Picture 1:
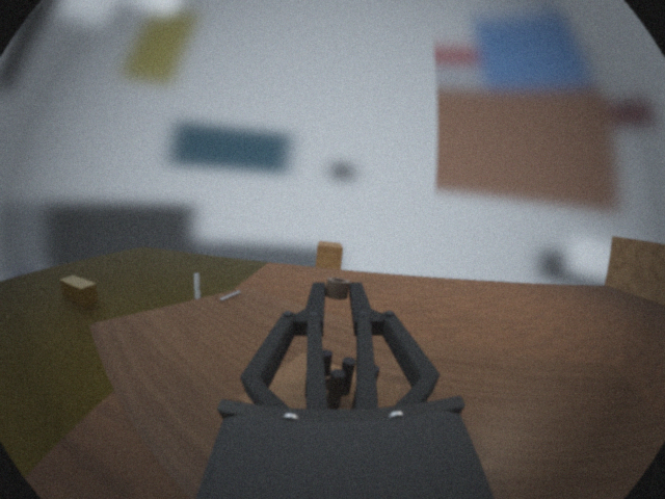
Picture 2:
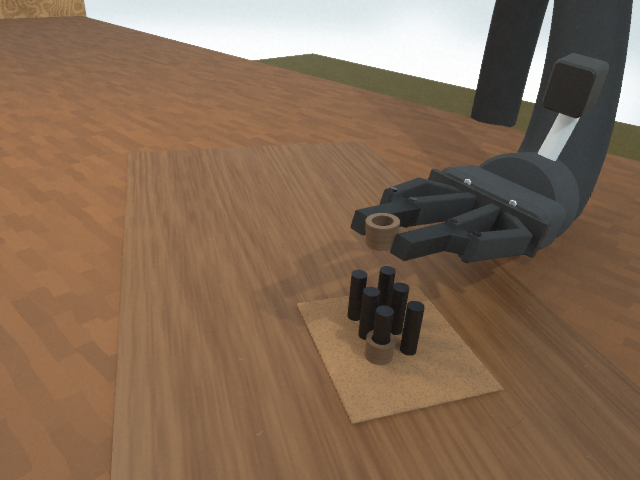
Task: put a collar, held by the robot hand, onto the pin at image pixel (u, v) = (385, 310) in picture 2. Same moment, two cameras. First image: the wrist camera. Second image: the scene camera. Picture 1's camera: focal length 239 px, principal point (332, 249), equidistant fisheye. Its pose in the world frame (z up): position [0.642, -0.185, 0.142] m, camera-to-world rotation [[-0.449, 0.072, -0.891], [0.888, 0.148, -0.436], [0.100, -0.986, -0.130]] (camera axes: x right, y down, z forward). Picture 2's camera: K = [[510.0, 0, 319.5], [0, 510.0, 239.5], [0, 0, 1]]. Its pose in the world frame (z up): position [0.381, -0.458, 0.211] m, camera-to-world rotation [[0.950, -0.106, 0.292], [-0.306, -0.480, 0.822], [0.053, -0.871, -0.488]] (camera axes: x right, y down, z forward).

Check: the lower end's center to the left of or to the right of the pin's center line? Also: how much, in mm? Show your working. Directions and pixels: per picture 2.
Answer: Lower end at (381, 242), pin at (385, 310)
Gap along the axis ≈ 45.3 mm
Pushed straight on, it lands at (372, 313)
Its miss has a component of 11.8 px to the left
Scale that way ≈ 1.81 px/mm
Offset = 11.8 / 1.81 = 6.5 mm
Answer: 6.5 mm left

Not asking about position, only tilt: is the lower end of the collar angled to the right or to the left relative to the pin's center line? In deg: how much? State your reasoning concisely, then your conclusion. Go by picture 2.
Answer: Lower end at (381, 242)
10 mm back along its center line: (382, 225)
If it were straight, that would be at (384, 225)
The difference has a component of 1.5 px to the left
At about 2.01 px/mm, that's 1.5 / 2.01 = 0.7 mm
Its top leans asin(0.7 / 10) = 4° that way, so its lower end points to the right
Answer: 4 deg right

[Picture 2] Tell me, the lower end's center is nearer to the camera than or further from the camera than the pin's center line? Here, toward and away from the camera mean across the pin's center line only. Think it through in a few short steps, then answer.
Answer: Picture 2: lower end at (381, 242), pin at (385, 310)
Picture 1: lower end at (336, 296), pin at (326, 352)
Let g be the gap along the axis, d the offset away from picture 2's camera, and s the offset to the right in picture 2
s ≈ -6.5 mm
In picture 2 it looks 33.9 mm out along the axis: 0.81 g + 0.59 d + 0.01 s = 33.9
In picture 1 it looks 42.3 mm out along the axis: 0.85 g - 0.43 d - 0.32 s = 42.3
Solving: g = 45.1 mm, d = -4.4 mm
Answer: Nearer
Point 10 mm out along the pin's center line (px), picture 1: (327, 342)
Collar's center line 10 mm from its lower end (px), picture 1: (338, 283)
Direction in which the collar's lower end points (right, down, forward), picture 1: [-0.15, 0.99, 0.06]
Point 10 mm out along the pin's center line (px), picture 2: (387, 296)
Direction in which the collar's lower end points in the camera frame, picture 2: [0.03, 0.86, 0.50]
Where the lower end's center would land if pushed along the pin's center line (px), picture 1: (330, 348)
